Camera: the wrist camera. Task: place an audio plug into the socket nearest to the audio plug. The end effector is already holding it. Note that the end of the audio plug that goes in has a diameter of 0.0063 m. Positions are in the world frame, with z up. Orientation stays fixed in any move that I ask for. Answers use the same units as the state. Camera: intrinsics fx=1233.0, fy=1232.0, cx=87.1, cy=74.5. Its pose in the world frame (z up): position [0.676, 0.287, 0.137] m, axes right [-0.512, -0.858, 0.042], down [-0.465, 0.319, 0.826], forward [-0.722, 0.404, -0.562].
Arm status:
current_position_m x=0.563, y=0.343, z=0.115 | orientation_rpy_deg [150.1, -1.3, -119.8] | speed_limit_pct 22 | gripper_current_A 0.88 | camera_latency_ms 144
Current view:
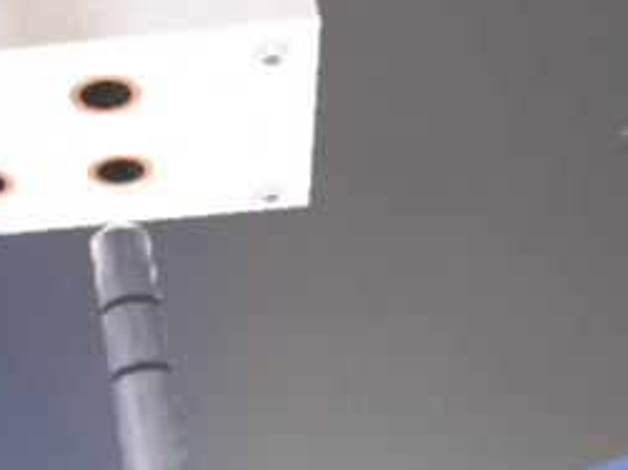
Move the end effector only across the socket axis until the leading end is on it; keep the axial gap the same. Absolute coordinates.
x=0.559, y=0.346, z=0.115
